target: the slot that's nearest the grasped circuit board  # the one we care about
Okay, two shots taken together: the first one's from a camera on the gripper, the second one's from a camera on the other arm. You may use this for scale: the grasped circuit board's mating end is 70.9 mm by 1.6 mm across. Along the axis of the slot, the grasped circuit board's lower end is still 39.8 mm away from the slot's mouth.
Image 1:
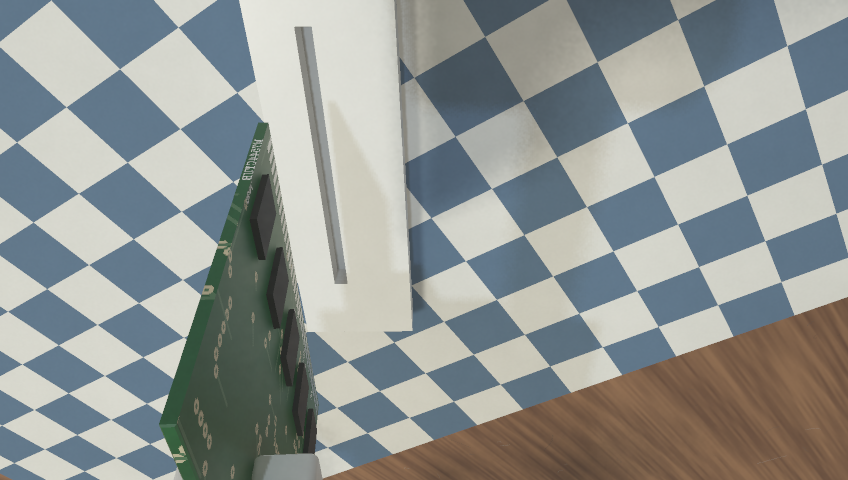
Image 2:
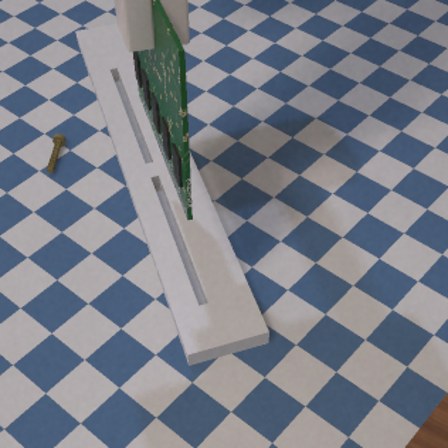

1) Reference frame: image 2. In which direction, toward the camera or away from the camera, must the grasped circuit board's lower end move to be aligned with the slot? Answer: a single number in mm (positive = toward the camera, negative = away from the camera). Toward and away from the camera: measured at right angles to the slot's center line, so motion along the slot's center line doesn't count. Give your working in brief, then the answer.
Image 2: leading end at (163, 152), slot at (177, 235)
Image 1: leading end at (293, 287), slot at (324, 174)
Let g be the gap along the axis, d the offset away from image 2's camera, and s the offset to the right in image 2
s ≈ -0.9 mm
In image 2 it looks 28.8 mm out along the axis: 0.69 g + 0.72 d = 28.8
In image 1 it looks 22.3 mm out along the axis: 0.59 g - 0.8 d - 0.1 s = 22.3
Solving: g = 40.0 mm, d = 1.7 mm
Answer: 1.7
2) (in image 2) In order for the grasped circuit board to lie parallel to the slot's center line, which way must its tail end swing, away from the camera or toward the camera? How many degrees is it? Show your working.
If it were straight, the grasped circuit board would be seen about 51° from end-on
It's seen about 53° from end-on
Its tail end leans 53 - 51 = 2° away from the camera, so its leading end points toward the camera
Answer: Toward, 2°
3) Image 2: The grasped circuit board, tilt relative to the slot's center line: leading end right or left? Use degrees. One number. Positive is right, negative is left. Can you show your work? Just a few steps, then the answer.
Leading end at (163, 152)
30 mm back along its center line: (156, 72)
If it were straight, that would be at (152, 74)
The difference has a component of 4.3 px right
At about 3.23 px/mm, that's 4.3 / 3.23 = 1.3 mm
Its tail end leans asin(1.3 / 30) = 2° that way, so its leading end points left
Answer: -2
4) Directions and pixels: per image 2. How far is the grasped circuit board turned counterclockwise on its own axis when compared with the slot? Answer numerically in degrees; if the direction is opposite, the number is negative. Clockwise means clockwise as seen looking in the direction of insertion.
-1
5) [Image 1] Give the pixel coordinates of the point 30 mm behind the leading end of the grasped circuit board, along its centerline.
(271, 420)
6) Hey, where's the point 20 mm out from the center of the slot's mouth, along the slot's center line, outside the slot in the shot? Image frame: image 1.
(313, 228)
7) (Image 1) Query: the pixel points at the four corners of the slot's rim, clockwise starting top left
(294, 26), (311, 26), (347, 283), (334, 283)
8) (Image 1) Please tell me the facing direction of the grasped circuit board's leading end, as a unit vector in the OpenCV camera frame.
[-0.05, -0.62, 0.78]
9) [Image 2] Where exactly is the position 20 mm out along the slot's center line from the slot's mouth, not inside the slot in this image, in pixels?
(172, 198)
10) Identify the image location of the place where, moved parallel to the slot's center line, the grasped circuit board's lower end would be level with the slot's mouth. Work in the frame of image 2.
(174, 232)
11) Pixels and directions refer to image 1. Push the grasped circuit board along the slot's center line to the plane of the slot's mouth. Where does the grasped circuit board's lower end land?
(321, 168)
